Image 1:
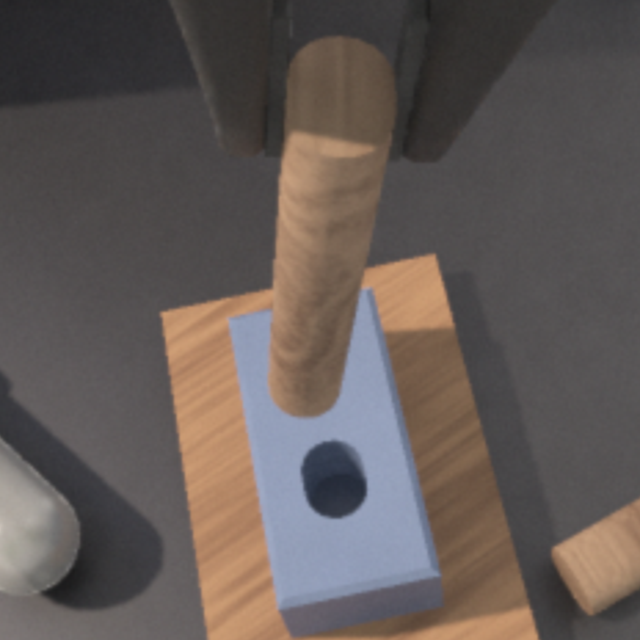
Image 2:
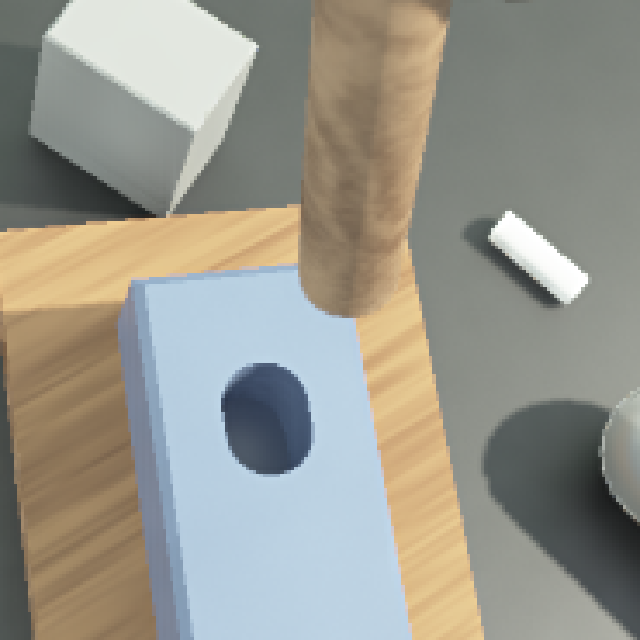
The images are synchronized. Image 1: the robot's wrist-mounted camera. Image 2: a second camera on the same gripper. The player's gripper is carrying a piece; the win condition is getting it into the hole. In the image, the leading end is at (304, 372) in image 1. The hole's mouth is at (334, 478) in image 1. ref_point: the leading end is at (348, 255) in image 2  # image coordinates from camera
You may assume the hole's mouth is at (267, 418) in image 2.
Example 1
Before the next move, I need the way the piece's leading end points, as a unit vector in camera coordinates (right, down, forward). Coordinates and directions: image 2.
[-0.05, 0.45, 0.89]

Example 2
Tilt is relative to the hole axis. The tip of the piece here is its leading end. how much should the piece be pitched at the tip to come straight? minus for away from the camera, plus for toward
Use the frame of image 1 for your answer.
+5°

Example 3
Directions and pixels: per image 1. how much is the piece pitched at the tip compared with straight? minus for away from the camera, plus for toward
-5°

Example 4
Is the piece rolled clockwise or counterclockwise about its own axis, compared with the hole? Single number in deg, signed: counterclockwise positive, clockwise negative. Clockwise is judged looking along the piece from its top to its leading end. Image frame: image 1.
-11

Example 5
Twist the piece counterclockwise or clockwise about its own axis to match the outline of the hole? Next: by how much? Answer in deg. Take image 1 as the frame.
11° counterclockwise

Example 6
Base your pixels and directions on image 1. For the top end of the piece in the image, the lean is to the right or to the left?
right

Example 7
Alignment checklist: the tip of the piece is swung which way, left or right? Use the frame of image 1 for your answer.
left

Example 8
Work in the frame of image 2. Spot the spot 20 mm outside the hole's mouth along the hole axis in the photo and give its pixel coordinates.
(290, 382)

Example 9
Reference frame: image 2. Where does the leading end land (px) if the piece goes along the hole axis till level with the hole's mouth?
(264, 392)

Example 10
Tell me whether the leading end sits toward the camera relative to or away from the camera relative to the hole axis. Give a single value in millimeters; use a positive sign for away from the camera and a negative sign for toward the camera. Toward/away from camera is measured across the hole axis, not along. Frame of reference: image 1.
-4.2

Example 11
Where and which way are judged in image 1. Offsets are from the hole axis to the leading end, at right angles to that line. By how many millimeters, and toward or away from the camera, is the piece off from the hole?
4.2 mm toward the camera.

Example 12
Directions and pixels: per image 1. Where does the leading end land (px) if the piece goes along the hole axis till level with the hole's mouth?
(337, 496)

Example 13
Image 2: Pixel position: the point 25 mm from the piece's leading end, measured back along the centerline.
(359, 169)

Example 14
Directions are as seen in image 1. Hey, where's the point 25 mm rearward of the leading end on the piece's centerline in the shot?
(312, 314)

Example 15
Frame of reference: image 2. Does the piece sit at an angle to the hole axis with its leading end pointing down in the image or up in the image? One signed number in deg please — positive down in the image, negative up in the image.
3

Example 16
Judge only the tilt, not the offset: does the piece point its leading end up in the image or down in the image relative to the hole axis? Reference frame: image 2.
Down
